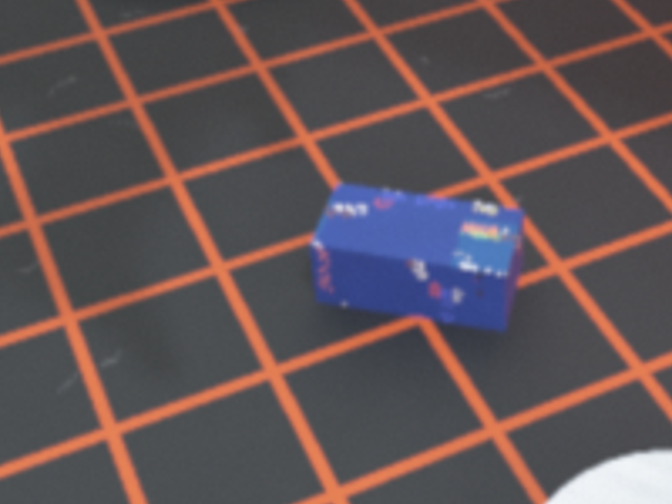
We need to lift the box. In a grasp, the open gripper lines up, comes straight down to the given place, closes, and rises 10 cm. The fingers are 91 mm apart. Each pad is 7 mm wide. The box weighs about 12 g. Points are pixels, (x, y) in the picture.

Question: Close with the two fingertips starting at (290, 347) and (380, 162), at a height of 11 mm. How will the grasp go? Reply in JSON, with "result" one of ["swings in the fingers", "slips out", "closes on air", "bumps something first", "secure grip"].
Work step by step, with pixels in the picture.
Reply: Way in: clear.
The fingers overlap it by 15 mm from their tips.
Width at the pads: 29 mm
Once gripped, the pads press on it head-on.
Weight: about 12 g
Center of mass: (419, 256), 27 mm horizontally from the middle of where it's gripped
The pads can hold that.
Answer: {"result": "secure grip"}
